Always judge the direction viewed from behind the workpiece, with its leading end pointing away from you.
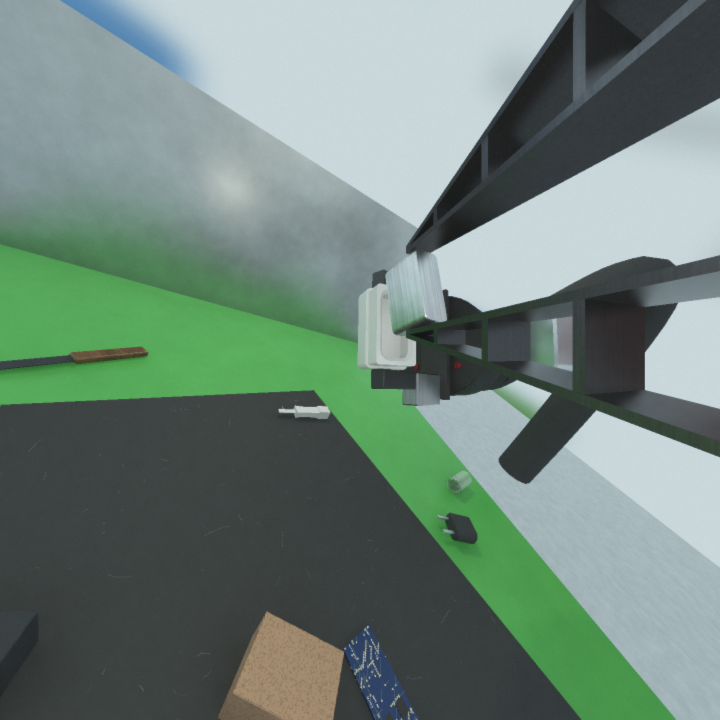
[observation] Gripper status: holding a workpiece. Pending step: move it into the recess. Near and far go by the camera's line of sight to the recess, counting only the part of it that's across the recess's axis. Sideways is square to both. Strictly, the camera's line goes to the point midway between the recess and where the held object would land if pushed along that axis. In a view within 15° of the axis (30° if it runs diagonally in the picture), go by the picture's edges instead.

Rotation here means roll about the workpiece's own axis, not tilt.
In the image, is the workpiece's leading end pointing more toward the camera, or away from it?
Away

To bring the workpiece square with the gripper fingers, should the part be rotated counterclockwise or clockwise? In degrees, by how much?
2° counterclockwise
